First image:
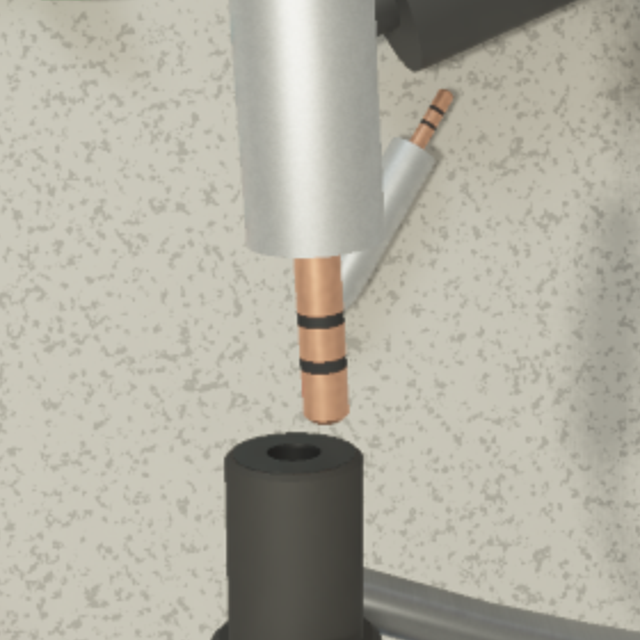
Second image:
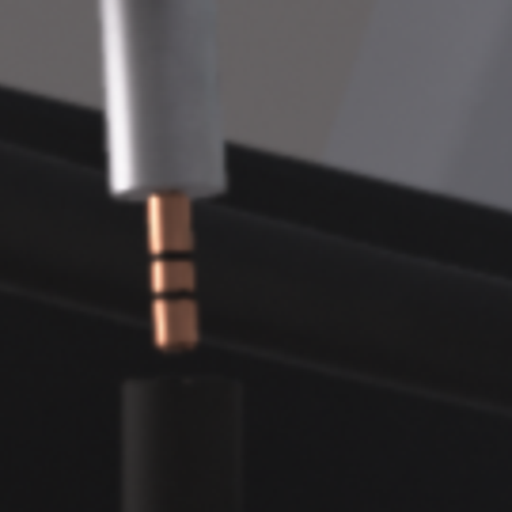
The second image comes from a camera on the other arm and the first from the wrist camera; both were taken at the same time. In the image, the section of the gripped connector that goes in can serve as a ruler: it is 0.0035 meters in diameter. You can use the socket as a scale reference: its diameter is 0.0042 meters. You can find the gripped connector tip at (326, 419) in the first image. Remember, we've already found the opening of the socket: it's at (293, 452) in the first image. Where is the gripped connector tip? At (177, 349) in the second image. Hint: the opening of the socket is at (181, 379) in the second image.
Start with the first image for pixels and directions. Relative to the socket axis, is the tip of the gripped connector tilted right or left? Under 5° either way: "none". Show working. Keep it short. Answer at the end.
Tip at (326, 419)
20 mm back along its center line: (311, 159)
If it were straight, that would be at (325, 156)
The difference has a component of 14.2 px left
At about 13.84 px/mm, that's 14.2 / 13.84 = 1.0 mm
Its back end leans asin(1.0 / 20) = 3° that way, so its tip points right
Answer: none
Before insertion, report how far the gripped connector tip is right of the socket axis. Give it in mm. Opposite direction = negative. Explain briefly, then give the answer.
Tip at (326, 419), socket at (293, 452)
Gap along the axis ≈ 2.7 mm
Pushed straight in, it lands at (327, 453)
Its miss has a component of 33.1 px right
Scale that way ≈ 13.1 px/mm
Offset = 33.1 / 13.1 = 2.5 mm
Answer: +2.5
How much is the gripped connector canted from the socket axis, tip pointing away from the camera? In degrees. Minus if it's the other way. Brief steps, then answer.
If it were straight, the gripped connector would be seen about 72° from end-on
It's seen about 69° from end-on
Its back end leans 72 - 69 = 3° closer to the camera, so its tip points farther from the camera
Answer: +3
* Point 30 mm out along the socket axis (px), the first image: (289, 54)
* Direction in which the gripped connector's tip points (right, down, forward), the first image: [0.05, 0.96, 0.28]
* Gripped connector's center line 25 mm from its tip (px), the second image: (161, 69)
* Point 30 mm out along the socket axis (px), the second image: (179, 45)
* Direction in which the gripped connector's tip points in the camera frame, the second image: [0.06, 1.00, 0.01]
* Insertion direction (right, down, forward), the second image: [0.00, 1.00, 0.06]
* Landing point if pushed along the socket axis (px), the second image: (177, 379)
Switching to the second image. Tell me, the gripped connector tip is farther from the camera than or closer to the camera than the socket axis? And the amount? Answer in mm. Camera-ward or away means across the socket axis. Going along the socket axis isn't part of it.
Closer, 2.5 mm
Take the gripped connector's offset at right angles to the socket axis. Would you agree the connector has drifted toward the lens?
Yes
